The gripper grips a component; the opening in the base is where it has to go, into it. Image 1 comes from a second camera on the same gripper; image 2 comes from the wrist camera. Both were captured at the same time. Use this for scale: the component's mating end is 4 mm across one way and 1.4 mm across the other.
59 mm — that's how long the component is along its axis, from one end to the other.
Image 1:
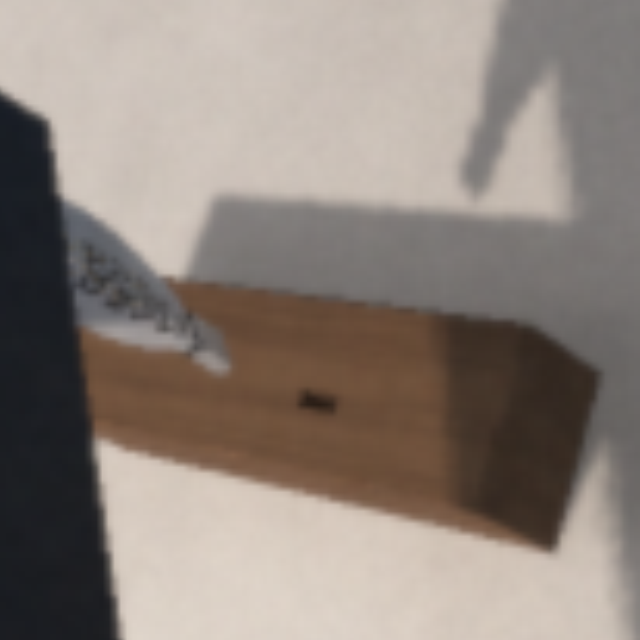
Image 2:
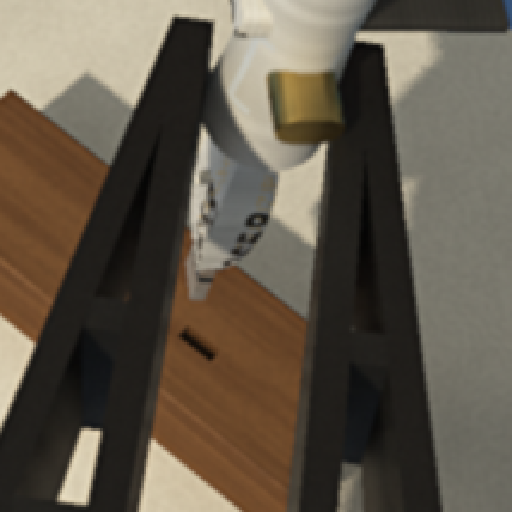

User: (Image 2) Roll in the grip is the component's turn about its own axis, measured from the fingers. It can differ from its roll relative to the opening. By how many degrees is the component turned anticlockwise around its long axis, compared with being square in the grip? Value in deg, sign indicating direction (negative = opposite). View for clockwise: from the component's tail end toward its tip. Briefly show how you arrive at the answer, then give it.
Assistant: Across its tip, its midline runs from [187, 282] to [201, 282]
Square in the fingers, that would run from [187, 280] to [201, 283]
So it's rolled about 14° anticlockwise
Answer: 14

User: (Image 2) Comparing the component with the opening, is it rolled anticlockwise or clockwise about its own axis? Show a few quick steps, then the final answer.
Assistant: Across its tip, its midline runs from [187, 282] to [201, 282]
Matched to the opening, that would run from [190, 287] to [198, 277]
So it's rolled about 46° clockwise
Answer: clockwise

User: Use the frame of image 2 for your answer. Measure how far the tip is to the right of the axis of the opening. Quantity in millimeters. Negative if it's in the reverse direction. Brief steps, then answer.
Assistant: Tip at [194, 282], opening at [199, 343]
Gap along the axis ≈ 10.5 mm
Pushed straight in, it lands at [177, 324]
Its miss has a component of 27.1 px to the left
Scale that way ≈ 9.94 px/mm
Offset = 27.1 / 9.94 = 2.7 mm
Answer: -2.7

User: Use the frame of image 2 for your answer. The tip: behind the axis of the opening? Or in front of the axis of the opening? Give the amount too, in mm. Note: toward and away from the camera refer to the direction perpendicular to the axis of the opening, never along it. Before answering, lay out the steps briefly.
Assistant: Image 2: tip at [194, 282], opening at [199, 343]
Image 1: tip at [221, 354], opening at [318, 400]
Let g be the gap along the axis, d the offset away from image 2's camera, and s the offset to the right in image 2
s ≈ -2.7 mm
In image 2 it looks 5.1 mm out along the axis: 0.4 g + 0.92 d + 0.02 s = 5.1
In image 1 it looks 9.0 mm out along the axis: 0.65 g + 0.39 d - 0.65 s = 9.0
Solving: g = 10.5 mm, d = 1.0 mm
Answer: behind, 1.0 mm

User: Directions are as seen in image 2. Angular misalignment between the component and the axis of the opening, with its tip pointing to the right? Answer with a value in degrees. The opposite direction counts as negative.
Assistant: 0

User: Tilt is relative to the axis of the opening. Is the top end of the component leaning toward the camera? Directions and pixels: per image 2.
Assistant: No
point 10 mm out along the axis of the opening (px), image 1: [249, 362]
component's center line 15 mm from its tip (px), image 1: [108, 283]
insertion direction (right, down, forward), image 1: [0.70, 0.41, 0.58]
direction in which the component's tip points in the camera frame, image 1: [0.69, 0.46, 0.56]
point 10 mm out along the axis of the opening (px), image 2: [216, 304]
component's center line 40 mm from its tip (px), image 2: [287, 52]
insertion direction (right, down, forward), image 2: [-0.22, 0.52, 0.82]
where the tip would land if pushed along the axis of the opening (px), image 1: [294, 394]
